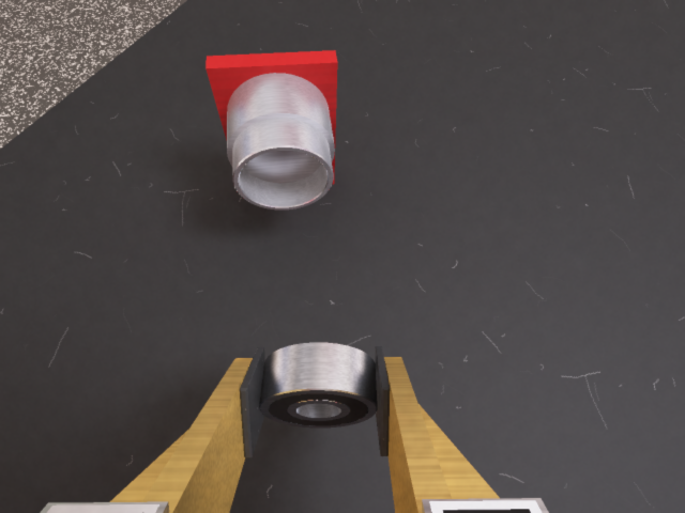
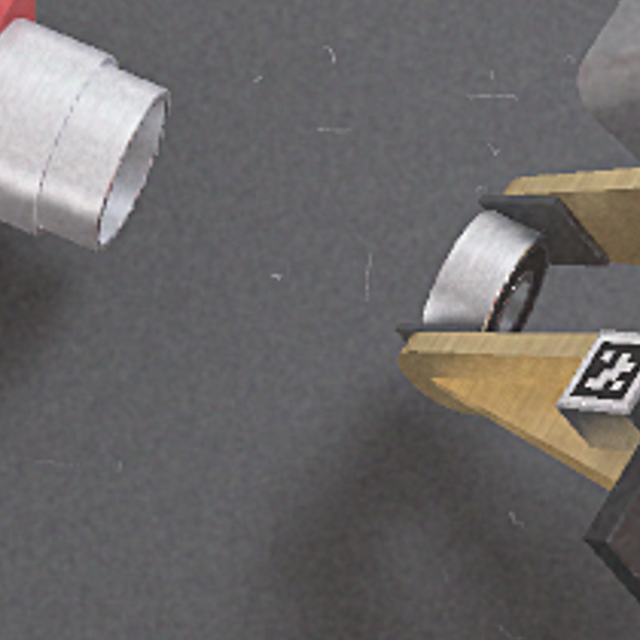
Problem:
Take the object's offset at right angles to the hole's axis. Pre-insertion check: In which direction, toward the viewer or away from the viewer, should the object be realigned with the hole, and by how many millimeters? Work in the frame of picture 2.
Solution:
Toward the viewer, 2.7 mm
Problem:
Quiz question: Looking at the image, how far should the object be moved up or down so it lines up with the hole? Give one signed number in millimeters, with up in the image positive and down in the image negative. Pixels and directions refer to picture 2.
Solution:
-5.4 mm
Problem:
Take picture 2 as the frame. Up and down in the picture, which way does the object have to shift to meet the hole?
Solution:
Down
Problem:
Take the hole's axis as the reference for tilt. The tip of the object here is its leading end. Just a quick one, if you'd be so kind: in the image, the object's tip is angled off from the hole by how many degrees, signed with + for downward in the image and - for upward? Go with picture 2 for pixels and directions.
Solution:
-2°
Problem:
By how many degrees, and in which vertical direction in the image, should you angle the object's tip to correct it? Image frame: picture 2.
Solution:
2° down
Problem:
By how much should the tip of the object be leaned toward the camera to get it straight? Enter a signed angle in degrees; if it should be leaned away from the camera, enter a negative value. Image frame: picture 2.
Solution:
12°
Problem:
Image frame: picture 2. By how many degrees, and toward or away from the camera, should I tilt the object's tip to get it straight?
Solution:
12 degrees, toward the camera.
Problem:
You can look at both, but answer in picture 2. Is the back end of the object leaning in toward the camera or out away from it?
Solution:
toward
